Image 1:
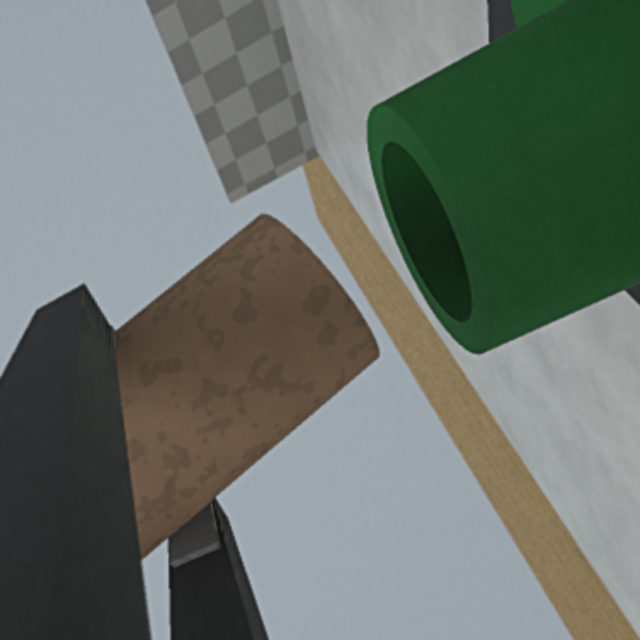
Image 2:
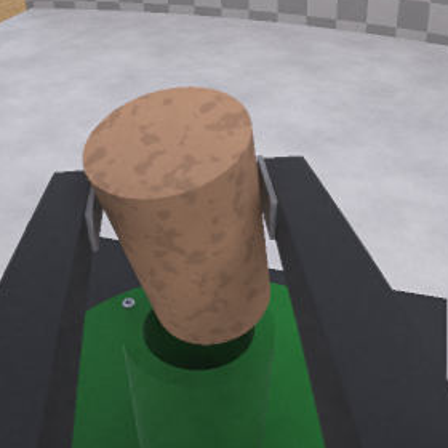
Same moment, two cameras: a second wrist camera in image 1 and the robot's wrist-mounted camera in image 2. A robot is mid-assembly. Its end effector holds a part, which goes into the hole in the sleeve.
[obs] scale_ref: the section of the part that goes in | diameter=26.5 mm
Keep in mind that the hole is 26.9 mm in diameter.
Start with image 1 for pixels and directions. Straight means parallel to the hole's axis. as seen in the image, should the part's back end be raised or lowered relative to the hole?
it should be raised.

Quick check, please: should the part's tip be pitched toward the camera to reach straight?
Yes

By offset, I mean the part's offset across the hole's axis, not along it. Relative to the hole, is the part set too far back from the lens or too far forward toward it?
Too far forward toward the lens, 7 mm.
